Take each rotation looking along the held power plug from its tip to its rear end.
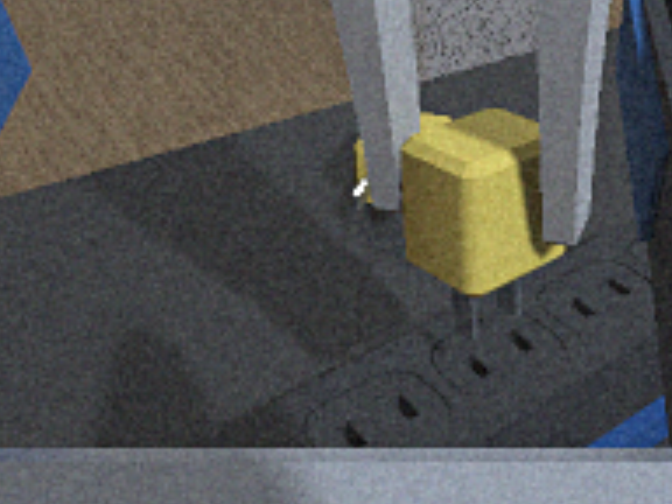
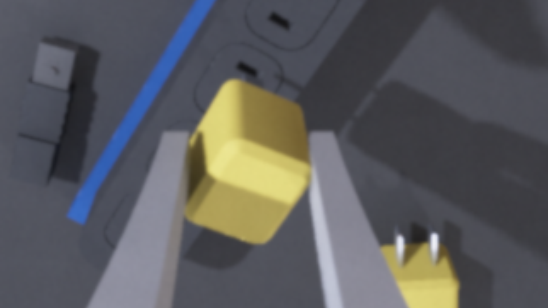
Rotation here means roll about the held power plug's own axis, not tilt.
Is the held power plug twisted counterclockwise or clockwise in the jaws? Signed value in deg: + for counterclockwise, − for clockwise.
28
